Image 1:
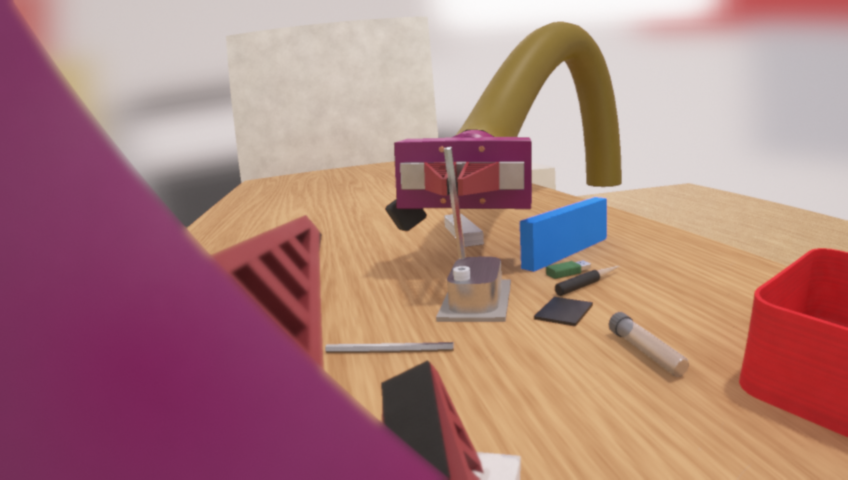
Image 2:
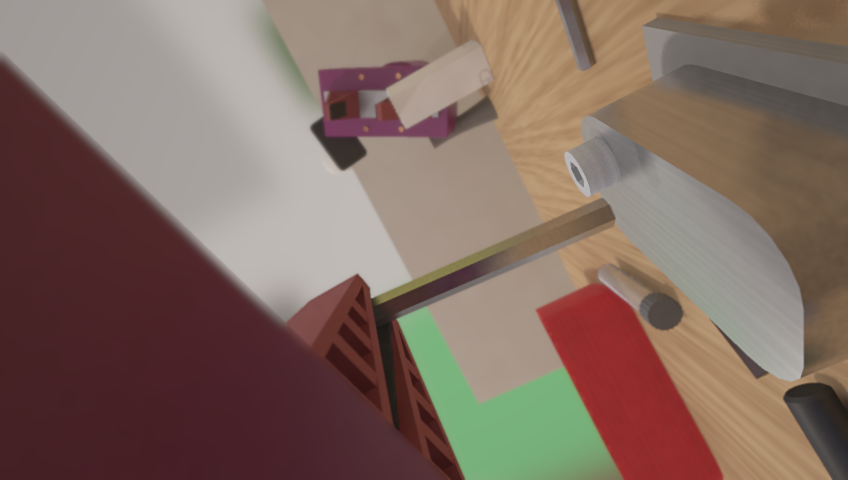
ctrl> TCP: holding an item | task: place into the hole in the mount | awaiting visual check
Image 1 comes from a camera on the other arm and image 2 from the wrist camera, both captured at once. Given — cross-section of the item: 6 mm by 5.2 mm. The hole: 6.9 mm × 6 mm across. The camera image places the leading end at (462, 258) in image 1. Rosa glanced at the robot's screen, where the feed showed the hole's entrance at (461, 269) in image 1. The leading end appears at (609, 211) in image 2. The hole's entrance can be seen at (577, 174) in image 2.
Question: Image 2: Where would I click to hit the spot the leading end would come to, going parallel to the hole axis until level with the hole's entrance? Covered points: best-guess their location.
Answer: (619, 206)

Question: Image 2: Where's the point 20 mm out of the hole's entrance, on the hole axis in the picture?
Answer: (499, 213)

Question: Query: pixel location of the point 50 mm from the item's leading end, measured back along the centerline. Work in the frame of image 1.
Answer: (453, 193)

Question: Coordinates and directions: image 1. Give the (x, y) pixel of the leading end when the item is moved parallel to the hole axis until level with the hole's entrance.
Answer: (462, 260)

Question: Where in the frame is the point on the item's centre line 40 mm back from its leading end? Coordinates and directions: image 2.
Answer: (420, 292)

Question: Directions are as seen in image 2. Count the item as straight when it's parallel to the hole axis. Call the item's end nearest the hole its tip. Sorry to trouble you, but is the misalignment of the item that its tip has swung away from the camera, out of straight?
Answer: Yes

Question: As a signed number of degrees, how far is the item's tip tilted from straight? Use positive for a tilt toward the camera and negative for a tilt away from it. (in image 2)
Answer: -2°

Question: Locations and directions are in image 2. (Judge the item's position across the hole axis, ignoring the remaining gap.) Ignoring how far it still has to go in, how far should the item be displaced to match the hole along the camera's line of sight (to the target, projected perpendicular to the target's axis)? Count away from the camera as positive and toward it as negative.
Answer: +17.5 mm

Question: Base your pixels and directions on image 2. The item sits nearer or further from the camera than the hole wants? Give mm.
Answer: Nearer, 17.5 mm.

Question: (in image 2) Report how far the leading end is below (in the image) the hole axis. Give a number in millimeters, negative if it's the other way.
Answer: 9.9

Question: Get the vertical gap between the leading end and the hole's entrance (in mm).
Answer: 1.9 mm

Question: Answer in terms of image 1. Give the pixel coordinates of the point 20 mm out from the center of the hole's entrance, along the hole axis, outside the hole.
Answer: (459, 242)

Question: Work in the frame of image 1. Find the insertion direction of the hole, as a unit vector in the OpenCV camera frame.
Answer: [0.09, 0.96, 0.25]

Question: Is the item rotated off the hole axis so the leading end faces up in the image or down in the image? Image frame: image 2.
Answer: down

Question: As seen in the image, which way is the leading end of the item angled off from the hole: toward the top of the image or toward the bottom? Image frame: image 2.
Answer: bottom
